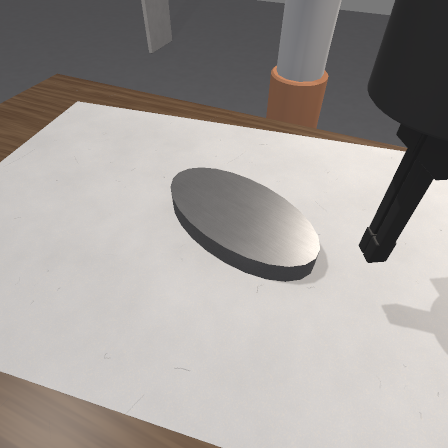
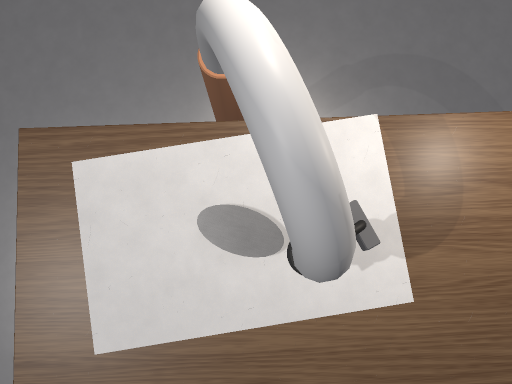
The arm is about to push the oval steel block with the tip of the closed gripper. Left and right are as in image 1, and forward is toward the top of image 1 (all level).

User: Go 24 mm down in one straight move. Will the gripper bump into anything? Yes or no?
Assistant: No
